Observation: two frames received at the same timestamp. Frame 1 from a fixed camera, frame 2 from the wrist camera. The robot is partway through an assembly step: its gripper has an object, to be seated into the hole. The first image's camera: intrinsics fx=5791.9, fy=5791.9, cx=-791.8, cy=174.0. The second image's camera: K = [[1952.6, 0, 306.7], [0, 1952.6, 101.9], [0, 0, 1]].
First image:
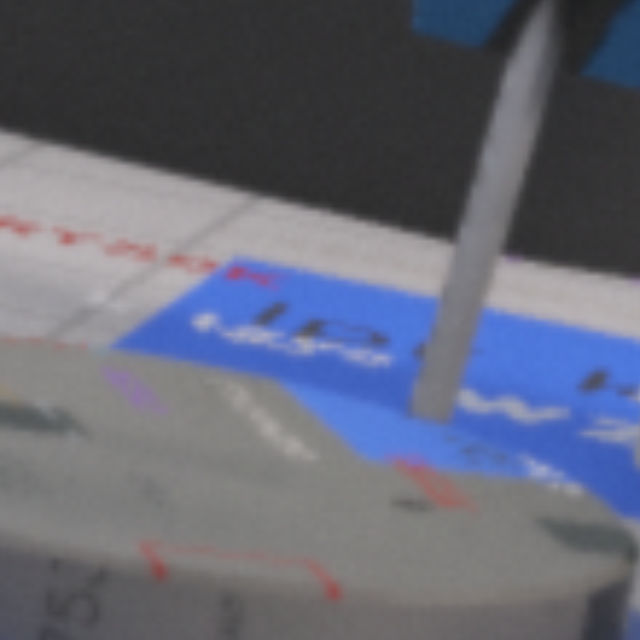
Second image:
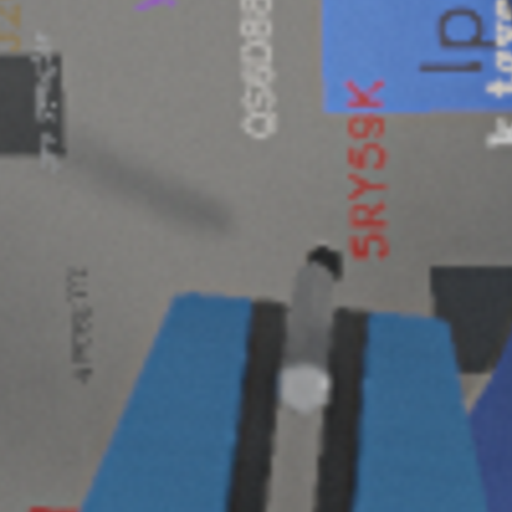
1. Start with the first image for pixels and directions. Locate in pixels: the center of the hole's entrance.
[411, 503]
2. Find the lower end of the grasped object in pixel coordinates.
[428, 418]
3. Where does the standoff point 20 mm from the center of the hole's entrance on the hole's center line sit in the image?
[462, 227]
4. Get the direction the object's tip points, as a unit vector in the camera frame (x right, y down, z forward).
[-0.25, 0.96, 0.16]
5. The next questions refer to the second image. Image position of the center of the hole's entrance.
[322, 265]
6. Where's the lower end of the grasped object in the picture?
[313, 281]
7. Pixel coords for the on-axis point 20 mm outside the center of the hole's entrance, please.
[286, 321]
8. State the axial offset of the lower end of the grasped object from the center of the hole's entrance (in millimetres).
6.2 mm
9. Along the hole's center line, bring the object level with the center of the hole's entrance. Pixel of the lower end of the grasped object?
[323, 265]
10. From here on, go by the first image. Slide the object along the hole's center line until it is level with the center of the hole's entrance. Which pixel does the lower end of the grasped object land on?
[412, 503]
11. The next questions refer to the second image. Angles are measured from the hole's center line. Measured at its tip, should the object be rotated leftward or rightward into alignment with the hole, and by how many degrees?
Rightward, 7°
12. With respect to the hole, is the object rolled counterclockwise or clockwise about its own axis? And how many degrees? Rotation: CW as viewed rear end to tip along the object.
Hard to tell from this view: probably between 31° clockwise and 0°. I'd look again from closer, or from another side.
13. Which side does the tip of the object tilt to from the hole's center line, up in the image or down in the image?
Down
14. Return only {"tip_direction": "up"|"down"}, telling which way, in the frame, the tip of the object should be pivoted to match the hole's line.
{"tip_direction": "up"}
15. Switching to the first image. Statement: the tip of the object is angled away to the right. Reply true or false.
false
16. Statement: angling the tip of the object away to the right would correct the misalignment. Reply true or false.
true
